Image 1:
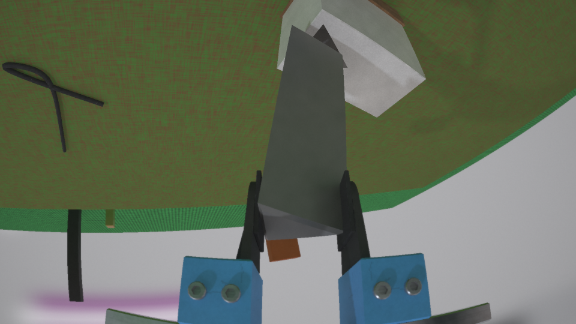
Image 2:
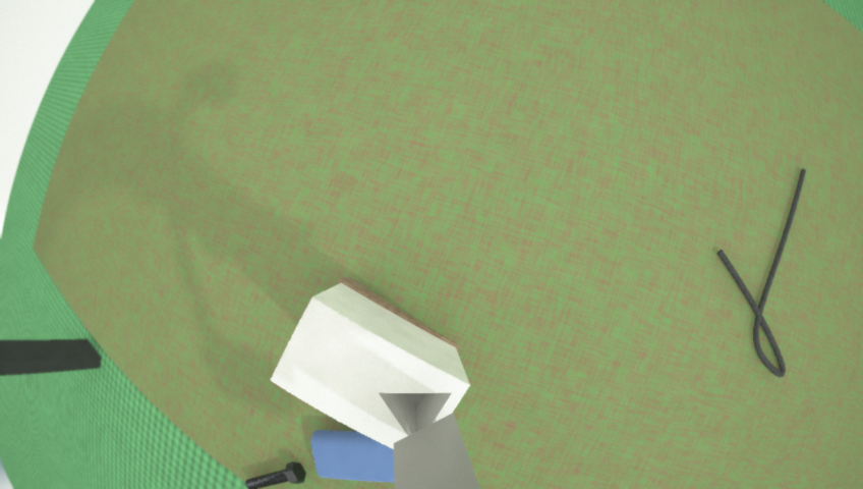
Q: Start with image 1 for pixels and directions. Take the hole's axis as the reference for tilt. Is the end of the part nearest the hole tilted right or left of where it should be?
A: right
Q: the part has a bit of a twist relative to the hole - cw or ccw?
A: ccw
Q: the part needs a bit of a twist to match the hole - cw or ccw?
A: cw
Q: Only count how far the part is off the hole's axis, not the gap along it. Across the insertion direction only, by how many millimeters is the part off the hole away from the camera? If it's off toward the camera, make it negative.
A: -10 mm
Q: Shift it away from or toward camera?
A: Away
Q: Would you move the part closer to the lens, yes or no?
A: No
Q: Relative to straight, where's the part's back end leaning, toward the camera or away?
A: It's leaning toward the camera.
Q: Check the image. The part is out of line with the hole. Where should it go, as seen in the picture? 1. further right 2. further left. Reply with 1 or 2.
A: 1
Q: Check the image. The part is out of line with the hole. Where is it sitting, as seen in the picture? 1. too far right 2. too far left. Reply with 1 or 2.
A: 2
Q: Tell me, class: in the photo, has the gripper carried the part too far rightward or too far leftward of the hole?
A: It has carried it too far leftward.
